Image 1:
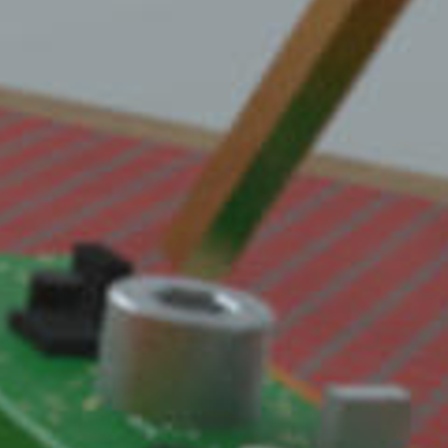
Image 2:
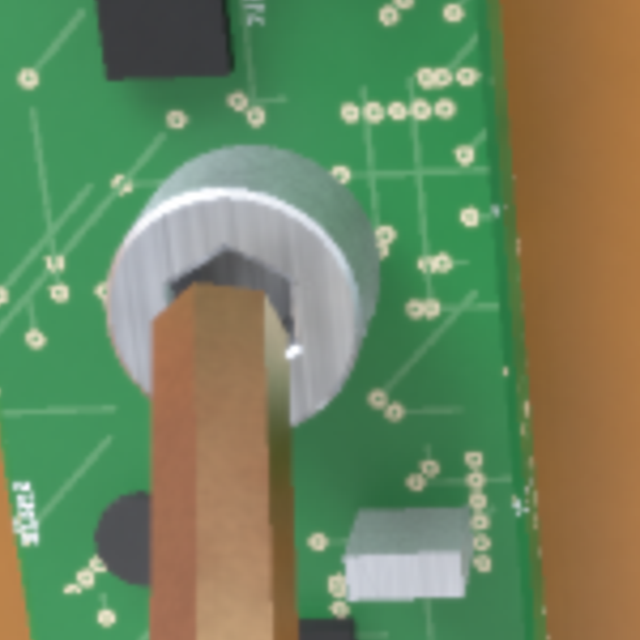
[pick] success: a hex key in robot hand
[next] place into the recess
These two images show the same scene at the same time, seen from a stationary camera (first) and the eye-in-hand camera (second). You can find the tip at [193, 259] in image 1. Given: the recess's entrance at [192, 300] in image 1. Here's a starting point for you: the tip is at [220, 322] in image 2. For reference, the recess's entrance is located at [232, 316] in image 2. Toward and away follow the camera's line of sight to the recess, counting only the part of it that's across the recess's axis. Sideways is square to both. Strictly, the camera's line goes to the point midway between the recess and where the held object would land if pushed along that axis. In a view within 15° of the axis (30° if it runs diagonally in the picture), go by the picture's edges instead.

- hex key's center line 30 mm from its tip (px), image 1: [337, 37]
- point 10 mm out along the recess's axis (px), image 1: [207, 205]
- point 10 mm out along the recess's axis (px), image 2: [207, 367]
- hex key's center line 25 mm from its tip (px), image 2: [225, 638]
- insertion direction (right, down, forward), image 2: [0.00, -0.43, 0.90]
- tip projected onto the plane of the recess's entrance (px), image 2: [230, 302]
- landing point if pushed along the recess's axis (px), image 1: [187, 297]
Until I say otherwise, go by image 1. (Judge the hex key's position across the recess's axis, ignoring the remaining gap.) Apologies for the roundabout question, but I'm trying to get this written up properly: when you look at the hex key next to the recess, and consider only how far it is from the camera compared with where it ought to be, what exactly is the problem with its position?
It's too far from the camera
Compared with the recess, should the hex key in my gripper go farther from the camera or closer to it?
It should go closer to the camera.
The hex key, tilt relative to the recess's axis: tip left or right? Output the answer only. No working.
left
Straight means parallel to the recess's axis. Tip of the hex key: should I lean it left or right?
Right.
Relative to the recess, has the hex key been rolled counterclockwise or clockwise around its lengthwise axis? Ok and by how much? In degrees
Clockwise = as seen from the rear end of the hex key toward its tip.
counterclockwise, 13 degrees
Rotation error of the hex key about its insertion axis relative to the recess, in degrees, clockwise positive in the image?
-13
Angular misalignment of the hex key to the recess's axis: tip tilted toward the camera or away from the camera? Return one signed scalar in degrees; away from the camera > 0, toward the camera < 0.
22
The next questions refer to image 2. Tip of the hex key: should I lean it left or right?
Right.
